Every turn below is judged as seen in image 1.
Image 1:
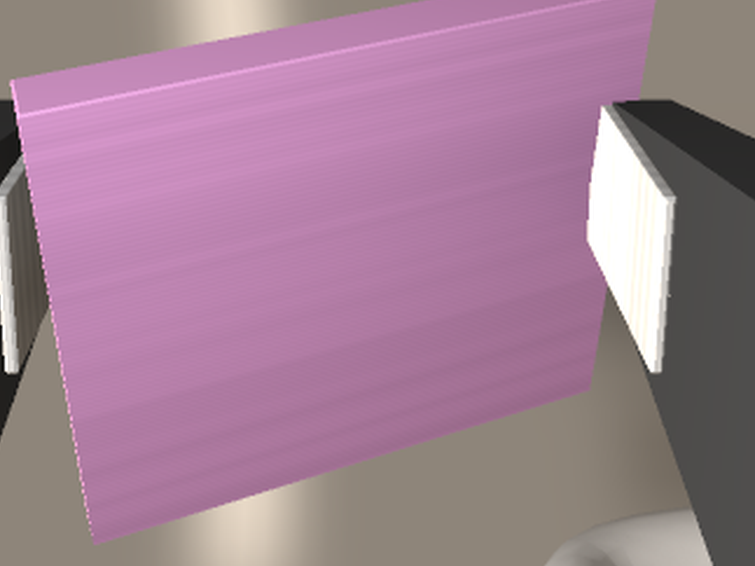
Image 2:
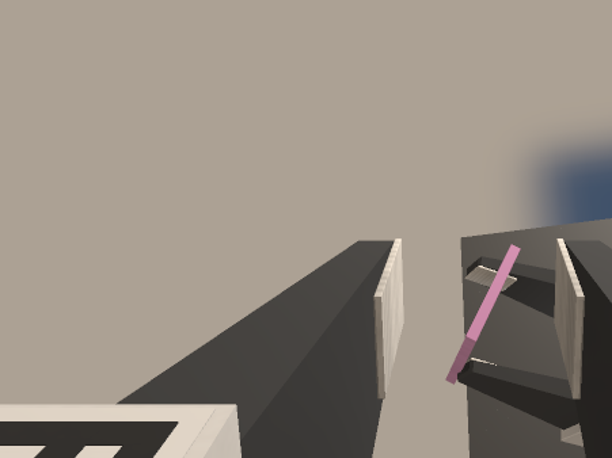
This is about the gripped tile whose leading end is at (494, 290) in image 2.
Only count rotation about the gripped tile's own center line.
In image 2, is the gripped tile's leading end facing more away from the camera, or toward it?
toward
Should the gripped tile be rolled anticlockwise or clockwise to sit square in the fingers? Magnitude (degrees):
20 degrees clockwise
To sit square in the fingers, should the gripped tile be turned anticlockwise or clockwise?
clockwise
